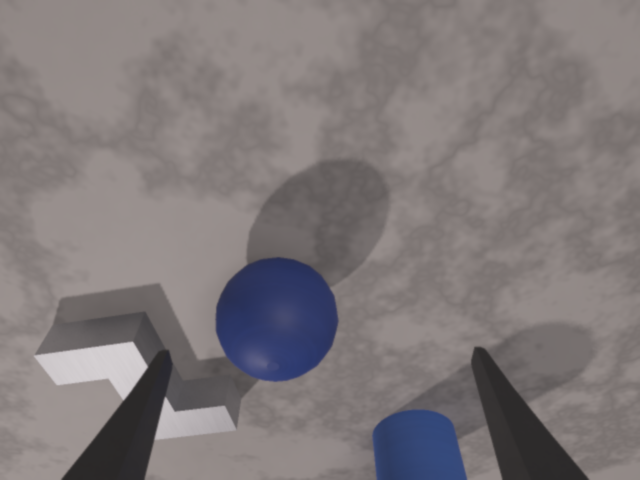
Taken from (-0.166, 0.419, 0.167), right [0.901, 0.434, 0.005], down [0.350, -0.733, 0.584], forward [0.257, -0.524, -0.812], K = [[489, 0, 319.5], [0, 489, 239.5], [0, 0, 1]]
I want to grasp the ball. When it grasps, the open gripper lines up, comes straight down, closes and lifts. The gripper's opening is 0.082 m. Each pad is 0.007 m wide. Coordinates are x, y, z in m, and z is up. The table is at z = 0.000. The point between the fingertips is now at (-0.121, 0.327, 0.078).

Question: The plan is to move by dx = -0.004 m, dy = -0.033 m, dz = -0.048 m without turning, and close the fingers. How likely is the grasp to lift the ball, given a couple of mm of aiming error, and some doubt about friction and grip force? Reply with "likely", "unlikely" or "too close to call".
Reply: too close to call
